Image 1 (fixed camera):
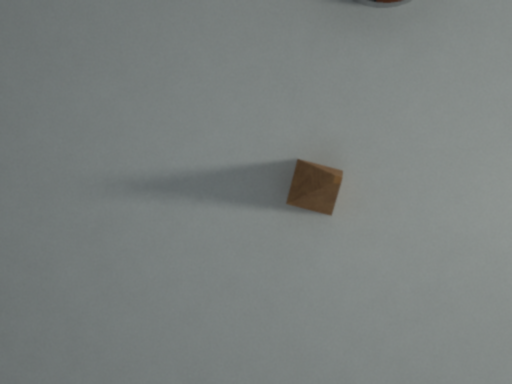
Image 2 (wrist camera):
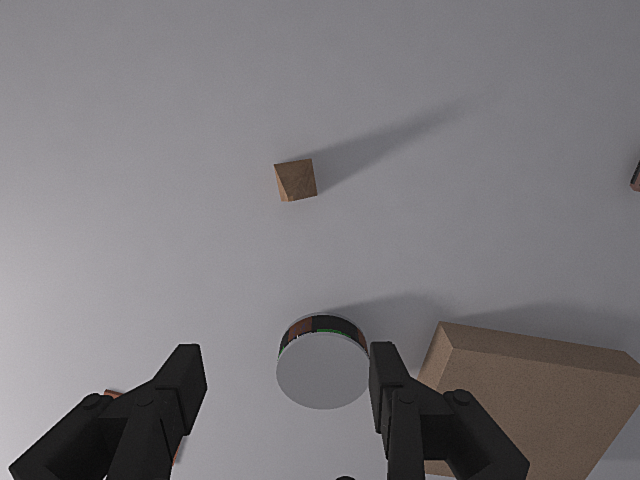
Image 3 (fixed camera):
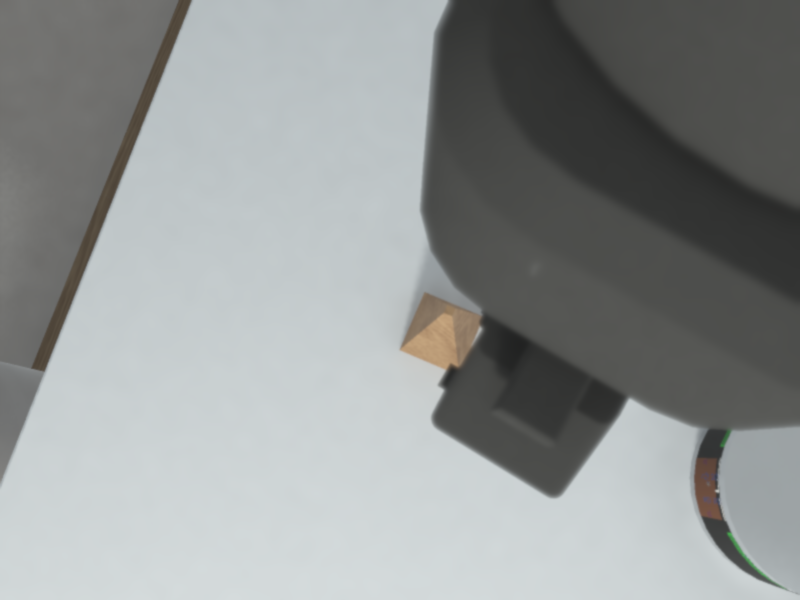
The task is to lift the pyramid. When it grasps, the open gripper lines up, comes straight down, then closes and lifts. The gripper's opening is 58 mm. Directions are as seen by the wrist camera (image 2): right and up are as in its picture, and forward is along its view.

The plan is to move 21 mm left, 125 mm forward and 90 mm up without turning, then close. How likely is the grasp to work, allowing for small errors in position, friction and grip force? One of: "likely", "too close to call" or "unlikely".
too close to call

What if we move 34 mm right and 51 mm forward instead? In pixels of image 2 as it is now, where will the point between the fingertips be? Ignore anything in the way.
(365, 329)

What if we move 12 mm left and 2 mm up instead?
(251, 359)

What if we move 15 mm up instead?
(286, 321)

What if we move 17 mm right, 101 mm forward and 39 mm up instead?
(327, 249)

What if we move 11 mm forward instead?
(289, 355)

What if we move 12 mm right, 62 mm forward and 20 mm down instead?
(320, 361)
